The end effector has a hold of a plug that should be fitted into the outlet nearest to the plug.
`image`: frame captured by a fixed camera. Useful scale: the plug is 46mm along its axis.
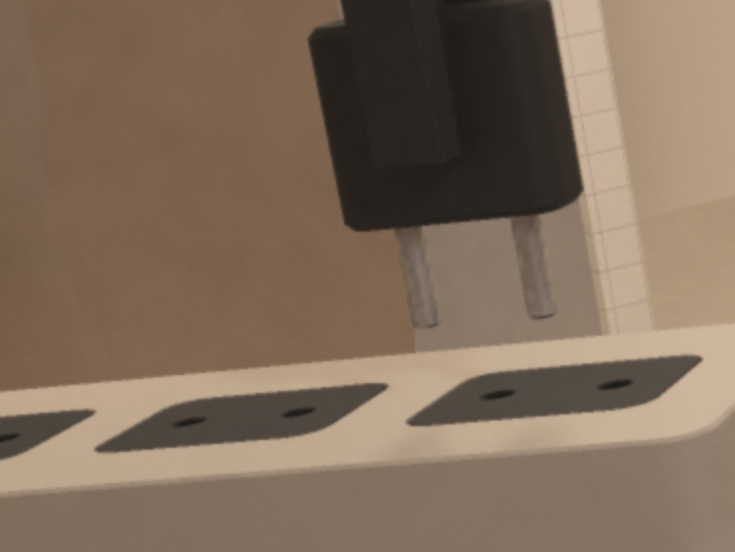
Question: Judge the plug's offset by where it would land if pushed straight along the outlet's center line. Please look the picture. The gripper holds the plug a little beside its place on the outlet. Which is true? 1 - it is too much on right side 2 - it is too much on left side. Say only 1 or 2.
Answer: 2

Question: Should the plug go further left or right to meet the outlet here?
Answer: right

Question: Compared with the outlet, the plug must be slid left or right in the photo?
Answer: Right
